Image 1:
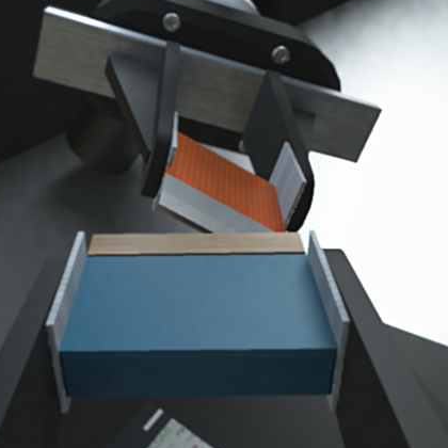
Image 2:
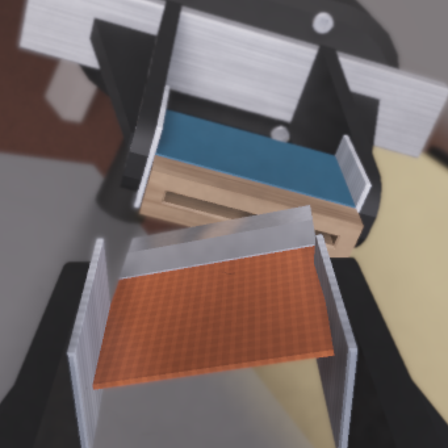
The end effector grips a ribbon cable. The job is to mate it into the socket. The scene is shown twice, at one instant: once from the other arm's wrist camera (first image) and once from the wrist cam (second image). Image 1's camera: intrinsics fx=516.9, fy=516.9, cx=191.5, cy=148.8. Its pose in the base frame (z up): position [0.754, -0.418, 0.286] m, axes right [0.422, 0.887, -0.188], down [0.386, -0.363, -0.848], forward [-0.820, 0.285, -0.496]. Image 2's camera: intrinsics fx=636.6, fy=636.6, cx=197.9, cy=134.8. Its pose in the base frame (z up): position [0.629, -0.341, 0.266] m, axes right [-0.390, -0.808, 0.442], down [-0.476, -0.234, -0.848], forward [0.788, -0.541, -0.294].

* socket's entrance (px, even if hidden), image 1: (196, 253)
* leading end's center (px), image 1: (225, 242)
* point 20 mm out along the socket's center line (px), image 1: (195, 190)
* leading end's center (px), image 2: (220, 225)
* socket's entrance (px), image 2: (251, 220)
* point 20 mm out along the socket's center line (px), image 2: (261, 310)
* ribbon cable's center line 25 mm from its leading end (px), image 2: (206, 345)
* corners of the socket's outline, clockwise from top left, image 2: (166, 192), (338, 237), (333, 246), (163, 202)
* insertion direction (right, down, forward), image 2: [0.02, -0.41, 0.91]
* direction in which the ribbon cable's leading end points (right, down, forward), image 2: [0.09, -0.37, 0.92]
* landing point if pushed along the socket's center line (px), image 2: (219, 213)
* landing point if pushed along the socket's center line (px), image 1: (226, 254)

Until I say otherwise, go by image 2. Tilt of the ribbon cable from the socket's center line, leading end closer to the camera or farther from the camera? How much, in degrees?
farther, 2.6°

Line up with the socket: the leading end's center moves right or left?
right

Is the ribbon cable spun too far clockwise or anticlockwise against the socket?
anticlockwise

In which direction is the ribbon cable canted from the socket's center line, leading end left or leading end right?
right

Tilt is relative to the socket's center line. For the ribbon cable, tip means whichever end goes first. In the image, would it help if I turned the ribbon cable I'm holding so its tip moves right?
No

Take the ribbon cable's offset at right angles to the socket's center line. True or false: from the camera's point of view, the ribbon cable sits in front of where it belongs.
True

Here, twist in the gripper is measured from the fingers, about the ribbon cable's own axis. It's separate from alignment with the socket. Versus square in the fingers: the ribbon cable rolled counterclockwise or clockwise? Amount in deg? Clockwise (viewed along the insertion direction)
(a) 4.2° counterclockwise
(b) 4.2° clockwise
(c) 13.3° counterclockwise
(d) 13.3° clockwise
c
